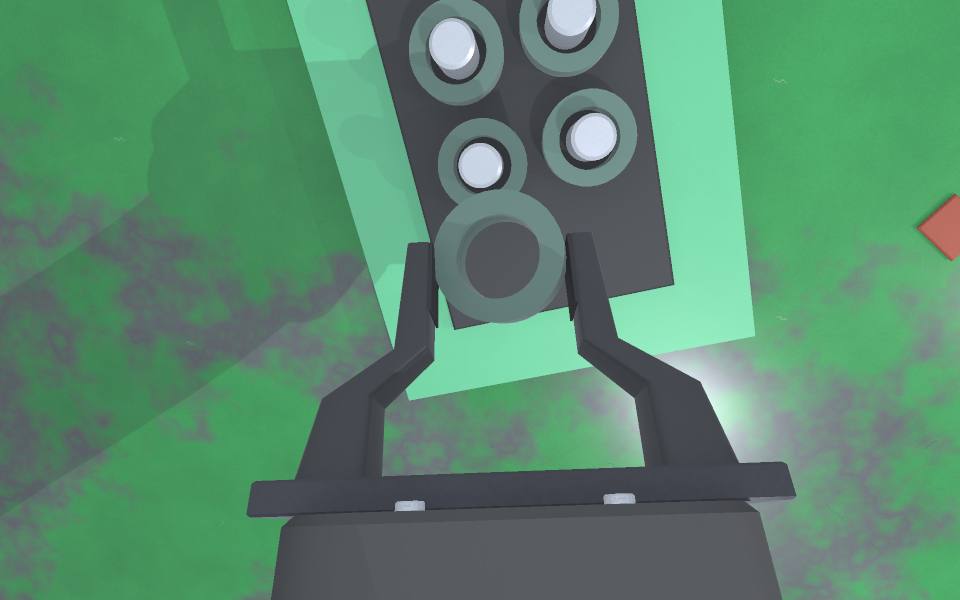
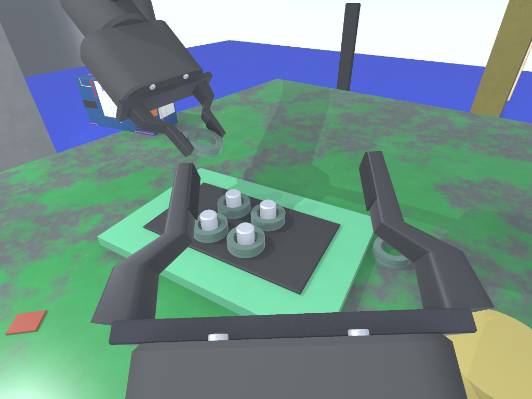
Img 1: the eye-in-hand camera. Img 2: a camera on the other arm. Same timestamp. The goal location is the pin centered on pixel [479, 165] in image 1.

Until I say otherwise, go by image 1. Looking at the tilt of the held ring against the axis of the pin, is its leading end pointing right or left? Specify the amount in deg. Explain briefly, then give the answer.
Leading end at [503, 261]
10 mm back along its center line: [495, 254]
If it were straight, that would be at [502, 269]
The difference has a component of 7.4 px left
At about 4.34 px/mm, that's 7.4 / 4.34 = 1.7 mm
Its back end leans asin(1.7 / 10) = 10° that way, so its leading end points right
Final answer: Right, 10 degrees
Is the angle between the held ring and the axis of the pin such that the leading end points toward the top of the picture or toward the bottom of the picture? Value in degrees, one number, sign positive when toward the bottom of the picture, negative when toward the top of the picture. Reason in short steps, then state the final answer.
Leading end at [503, 261]
10 mm back along its center line: [495, 254]
If it were straight, that would be at [502, 269]
The difference has a component of 14.3 px toward the top of the picture
At about 4.27 px/mm, that's 14.3 / 4.27 = 3.3 mm
Its back end leans asin(3.3 / 10) = 19° that way, so its leading end points toward the bottom of the picture
Final answer: 19
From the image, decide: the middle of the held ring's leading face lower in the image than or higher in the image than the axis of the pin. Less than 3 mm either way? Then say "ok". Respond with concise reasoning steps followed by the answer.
Leading end at [503, 261], pin at [479, 165]
Gap along the axis ≈ 42.7 mm
Pushed straight on, it lands at [507, 237]
Its miss has a component of 71.6 px toward the bottom of the picture
Scale that way ≈ 3.06 px/mm
Offset = 71.6 / 3.06 = 23.4 mm
Final answer: Lower
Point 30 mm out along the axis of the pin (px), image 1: [470, 164]
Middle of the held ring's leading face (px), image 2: [203, 146]
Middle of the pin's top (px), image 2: [232, 192]
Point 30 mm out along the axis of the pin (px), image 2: [230, 164]
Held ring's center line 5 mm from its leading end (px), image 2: [204, 142]
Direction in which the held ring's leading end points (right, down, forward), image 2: [-0.34, 0.71, 0.61]
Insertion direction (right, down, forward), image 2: [0.02, 0.83, 0.56]
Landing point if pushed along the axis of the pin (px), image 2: [209, 187]
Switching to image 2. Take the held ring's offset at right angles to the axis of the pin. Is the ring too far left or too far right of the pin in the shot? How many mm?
Left, 21.5 mm
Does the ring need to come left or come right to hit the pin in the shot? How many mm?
Right, 21.5 mm
